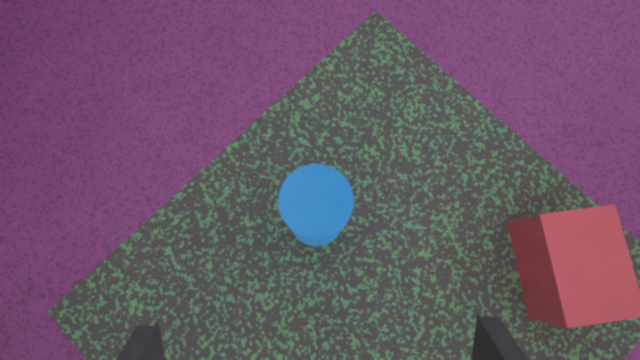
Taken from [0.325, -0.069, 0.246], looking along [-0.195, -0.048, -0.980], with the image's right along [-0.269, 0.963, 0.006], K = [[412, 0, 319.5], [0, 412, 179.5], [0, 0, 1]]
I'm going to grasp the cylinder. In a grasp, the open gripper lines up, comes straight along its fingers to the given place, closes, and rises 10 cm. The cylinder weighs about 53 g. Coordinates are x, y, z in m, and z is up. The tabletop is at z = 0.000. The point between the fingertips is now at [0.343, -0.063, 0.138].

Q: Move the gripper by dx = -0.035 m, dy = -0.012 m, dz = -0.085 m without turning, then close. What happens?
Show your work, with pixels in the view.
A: Open fingertips: [230, 227] and [395, 223]
Their height above the table: 0.053 m
Way in: clear.
The fingers overlap it by 0.023 m from their tips.
Width at the pads: 0.030 m
Once gripped, the pads press on it about 10° from head-on.
Weight: about 53 g
Center of mass: [316, 211]
The pads can hold that.
Answer: It's held firmly, and lifts cleanly.
